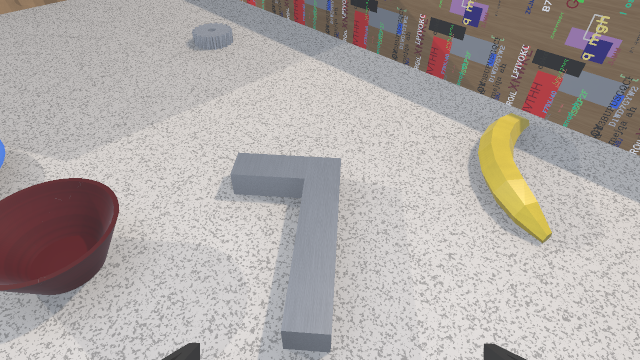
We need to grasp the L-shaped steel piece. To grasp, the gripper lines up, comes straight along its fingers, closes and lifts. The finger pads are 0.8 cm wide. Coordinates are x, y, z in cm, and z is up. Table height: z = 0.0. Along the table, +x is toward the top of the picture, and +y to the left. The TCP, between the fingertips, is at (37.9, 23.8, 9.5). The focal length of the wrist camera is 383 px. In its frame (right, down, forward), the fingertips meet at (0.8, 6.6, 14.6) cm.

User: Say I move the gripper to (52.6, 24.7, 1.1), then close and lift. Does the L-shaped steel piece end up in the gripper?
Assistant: Yes.

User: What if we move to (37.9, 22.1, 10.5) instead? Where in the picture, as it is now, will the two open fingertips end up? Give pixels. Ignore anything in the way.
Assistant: (242, 340) and (538, 341)

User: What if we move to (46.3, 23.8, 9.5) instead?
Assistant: (235, 196) and (434, 197)

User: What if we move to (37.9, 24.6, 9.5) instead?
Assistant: (181, 352) and (465, 353)

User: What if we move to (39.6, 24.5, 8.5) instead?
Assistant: (199, 321) and (449, 322)

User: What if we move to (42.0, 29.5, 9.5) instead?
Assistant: (96, 261) and (331, 262)

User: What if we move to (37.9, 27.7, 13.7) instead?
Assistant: (44, 291) and (398, 292)

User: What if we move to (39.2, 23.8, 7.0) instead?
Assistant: (217, 347) and (458, 348)
